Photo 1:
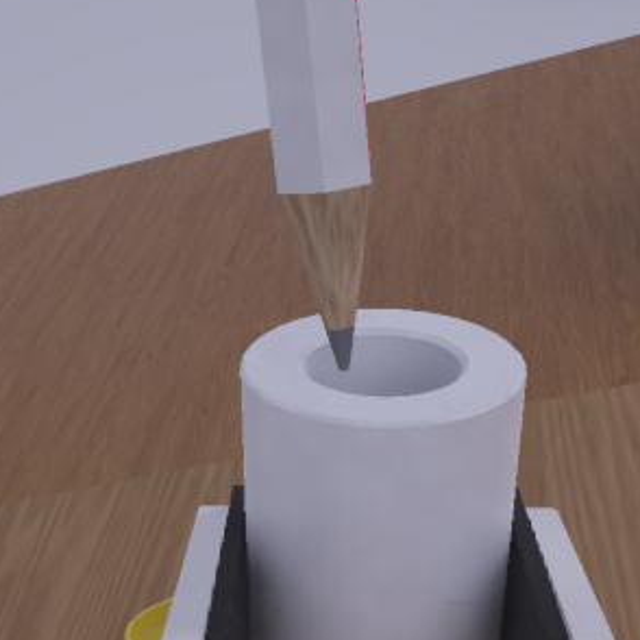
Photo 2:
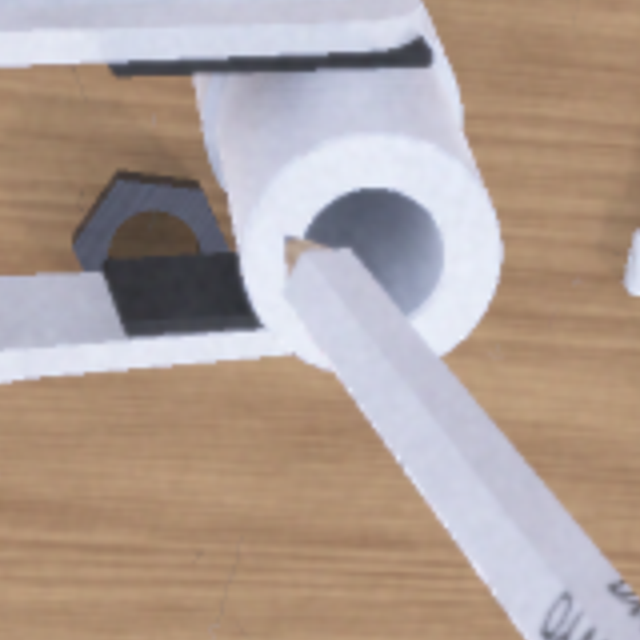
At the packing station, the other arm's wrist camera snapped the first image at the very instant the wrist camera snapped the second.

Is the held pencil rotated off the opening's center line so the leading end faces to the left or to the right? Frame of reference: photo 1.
right
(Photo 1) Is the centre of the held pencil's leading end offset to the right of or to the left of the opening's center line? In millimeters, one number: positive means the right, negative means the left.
-3.8
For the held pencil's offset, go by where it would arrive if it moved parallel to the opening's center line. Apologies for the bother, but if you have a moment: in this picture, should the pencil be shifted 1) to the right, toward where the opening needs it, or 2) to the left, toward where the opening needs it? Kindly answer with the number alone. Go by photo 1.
1
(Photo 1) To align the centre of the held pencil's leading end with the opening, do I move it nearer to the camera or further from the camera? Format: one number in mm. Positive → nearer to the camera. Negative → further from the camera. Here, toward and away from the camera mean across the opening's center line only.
-10.0
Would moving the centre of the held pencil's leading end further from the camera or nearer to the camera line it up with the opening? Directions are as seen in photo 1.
further
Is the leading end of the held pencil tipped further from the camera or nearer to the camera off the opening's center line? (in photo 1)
nearer
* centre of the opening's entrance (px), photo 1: (382, 360)
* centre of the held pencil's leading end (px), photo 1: (344, 369)
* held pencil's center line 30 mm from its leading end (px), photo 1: (309, 29)
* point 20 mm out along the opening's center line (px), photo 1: (388, 163)
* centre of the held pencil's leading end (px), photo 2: (287, 238)
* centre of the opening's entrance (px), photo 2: (373, 259)
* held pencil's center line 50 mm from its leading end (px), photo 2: (415, 405)
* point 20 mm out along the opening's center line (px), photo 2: (397, 340)
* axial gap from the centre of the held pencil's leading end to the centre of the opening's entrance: 3.3 mm
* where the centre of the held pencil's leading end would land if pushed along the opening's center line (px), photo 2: (284, 226)
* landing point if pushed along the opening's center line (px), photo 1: (343, 401)
